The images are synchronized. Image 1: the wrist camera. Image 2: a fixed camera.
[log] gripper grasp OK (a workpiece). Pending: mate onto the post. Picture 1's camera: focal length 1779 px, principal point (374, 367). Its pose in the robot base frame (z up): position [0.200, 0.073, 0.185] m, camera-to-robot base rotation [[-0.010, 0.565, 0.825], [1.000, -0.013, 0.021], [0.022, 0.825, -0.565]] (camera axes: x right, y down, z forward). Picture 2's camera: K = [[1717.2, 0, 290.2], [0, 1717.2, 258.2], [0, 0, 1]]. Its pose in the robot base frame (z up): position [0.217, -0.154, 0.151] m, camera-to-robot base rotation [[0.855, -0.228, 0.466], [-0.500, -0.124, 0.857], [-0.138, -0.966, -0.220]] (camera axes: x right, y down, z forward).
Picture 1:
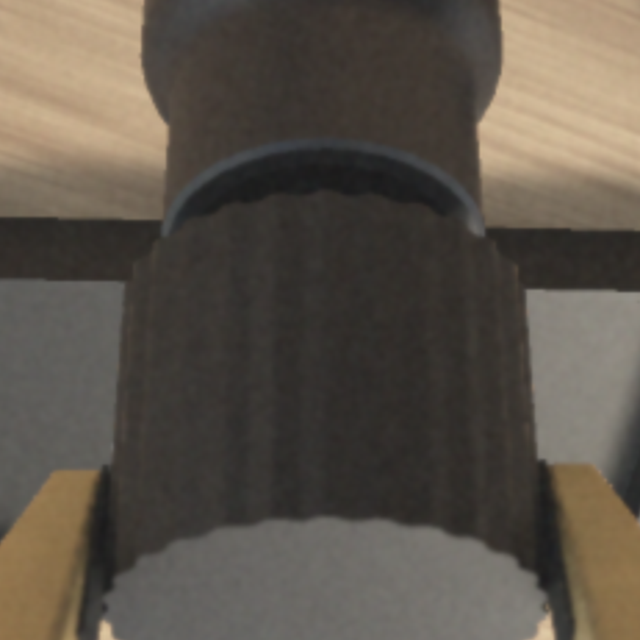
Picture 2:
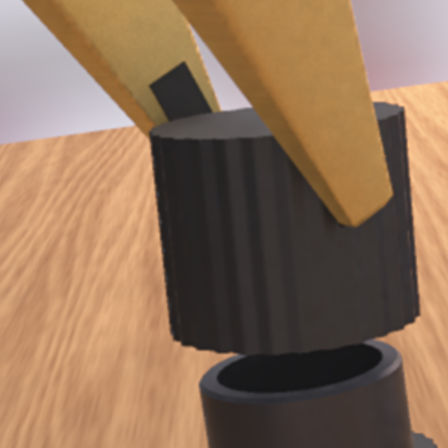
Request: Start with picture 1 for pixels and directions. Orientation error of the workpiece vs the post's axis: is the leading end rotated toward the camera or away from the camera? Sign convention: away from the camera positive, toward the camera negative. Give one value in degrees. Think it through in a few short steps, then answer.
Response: If it were straight, the workpiece would be seen about 54° from end-on
It's seen about 57° from end-on
Its back end leans 57 - 54 = 3° away from the camera, so its leading end points toward the camera
Final answer: -3
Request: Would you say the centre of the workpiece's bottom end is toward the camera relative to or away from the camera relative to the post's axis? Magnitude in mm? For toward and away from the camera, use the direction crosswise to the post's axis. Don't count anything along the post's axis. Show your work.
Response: Picture 1: leading end at (325, 313), post at (323, 252)
Picture 2: leading end at (295, 321), post at (299, 365)
Let g be the gap along the axis, d the offset away from picture 1's camera, and s the offset to the right in picture 1
s ≈ 0.1 mm
In picture 1 it looks 5.8 mm out along the axis: 0.79 g + 0.62 d = 5.8
In picture 2 it looks 0.3 mm across the axis (right is positive): 0.88 d - 0.47 s = 0.3
Solving: g = 7.0 mm, d = 0.4 mm
Final answer: away, 0.4 mm
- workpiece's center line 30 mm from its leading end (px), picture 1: (325, 601)
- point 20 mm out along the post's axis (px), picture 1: (325, 423)
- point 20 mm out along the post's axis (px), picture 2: (281, 241)
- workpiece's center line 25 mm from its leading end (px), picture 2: (280, 161)
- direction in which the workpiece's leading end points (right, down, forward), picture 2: [0.09, 0.98, 0.20]
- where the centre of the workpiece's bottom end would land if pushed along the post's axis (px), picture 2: (301, 365)
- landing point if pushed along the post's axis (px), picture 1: (324, 254)
